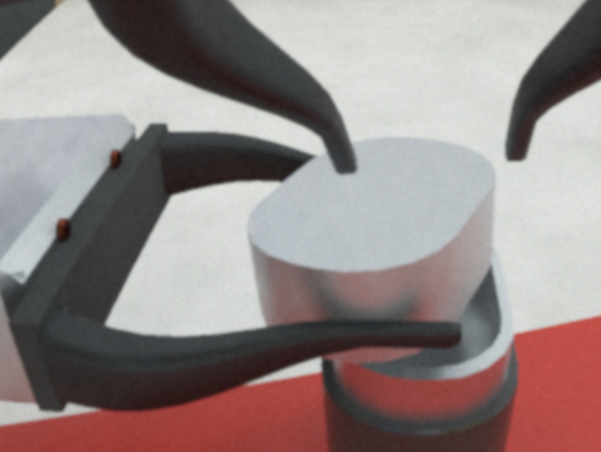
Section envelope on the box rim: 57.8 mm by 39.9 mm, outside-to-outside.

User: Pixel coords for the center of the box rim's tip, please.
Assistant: [420, 288]

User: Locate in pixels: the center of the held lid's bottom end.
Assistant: [381, 275]

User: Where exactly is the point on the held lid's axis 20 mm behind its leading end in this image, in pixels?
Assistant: [377, 196]

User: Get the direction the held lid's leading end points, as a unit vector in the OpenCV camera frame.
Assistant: [0.02, 0.84, 0.54]

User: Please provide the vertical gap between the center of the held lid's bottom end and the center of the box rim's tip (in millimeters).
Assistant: 3.1 mm

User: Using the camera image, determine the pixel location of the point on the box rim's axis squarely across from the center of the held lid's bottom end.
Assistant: [421, 277]

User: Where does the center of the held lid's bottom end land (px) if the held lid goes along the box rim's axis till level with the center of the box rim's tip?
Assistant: [381, 286]

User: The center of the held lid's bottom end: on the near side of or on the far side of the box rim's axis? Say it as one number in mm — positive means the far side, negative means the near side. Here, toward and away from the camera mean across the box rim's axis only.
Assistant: +0.4

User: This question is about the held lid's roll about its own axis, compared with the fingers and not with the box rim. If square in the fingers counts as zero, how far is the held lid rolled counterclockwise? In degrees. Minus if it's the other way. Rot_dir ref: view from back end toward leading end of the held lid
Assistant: -25

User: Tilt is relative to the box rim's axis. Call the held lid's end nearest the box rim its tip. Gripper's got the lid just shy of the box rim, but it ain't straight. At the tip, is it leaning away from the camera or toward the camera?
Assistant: Toward

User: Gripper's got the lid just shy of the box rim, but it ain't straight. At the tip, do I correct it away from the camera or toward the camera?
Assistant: Away

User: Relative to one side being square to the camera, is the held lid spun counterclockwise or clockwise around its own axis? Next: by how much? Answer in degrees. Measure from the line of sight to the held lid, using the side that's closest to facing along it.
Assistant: Clockwise, 27°

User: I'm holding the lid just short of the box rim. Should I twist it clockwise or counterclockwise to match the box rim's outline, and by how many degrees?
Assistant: Counterclockwise, 25 degrees.

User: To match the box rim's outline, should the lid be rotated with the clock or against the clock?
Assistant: against

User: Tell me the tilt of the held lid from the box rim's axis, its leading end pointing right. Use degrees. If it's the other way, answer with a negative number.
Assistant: +3

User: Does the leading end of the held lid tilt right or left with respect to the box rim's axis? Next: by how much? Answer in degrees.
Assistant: Right, 3°
